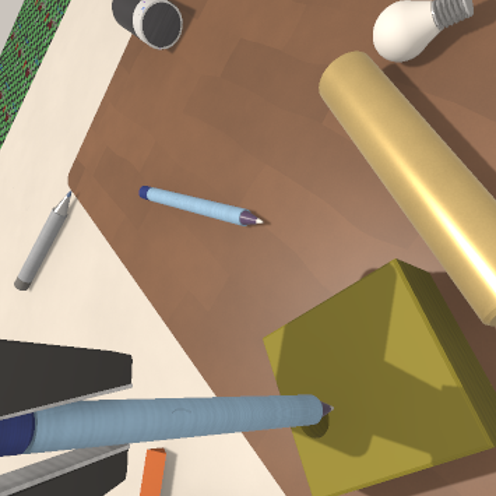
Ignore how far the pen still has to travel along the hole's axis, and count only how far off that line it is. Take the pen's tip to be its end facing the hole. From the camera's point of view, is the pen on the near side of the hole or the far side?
The near side.
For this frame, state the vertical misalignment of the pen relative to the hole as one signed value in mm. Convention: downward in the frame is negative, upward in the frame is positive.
+3.1 mm
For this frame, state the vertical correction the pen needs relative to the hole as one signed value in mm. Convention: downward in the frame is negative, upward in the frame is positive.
-3.1 mm
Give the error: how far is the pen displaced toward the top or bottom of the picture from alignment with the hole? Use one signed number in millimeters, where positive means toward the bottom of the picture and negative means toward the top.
-3.1 mm
